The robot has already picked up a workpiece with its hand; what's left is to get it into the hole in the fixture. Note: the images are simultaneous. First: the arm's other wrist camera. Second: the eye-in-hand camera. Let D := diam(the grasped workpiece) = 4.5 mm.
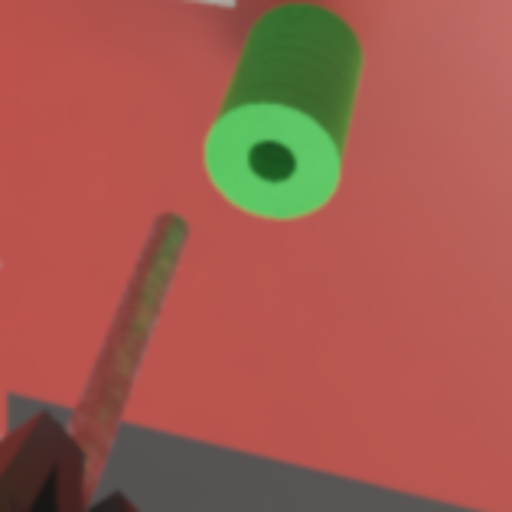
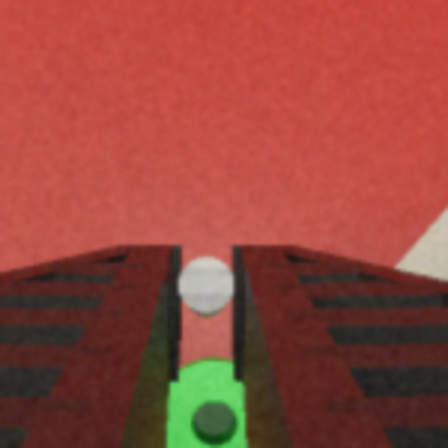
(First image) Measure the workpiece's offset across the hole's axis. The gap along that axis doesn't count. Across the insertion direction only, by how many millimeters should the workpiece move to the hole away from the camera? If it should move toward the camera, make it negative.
-12.8 mm
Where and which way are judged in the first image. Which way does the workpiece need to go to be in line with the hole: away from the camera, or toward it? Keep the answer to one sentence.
It needs to go toward the camera.
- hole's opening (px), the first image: (271, 162)
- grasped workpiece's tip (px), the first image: (171, 228)
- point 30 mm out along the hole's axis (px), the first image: (215, 349)
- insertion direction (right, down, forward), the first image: [0.24, -0.42, 0.88]
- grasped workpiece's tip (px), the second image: (206, 299)
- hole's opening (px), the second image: (214, 423)
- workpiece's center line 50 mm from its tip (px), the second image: (206, 285)
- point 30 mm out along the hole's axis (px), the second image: (216, 444)
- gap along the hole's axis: 1.5 mm
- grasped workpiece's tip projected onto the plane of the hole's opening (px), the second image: (206, 299)
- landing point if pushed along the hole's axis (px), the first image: (174, 220)
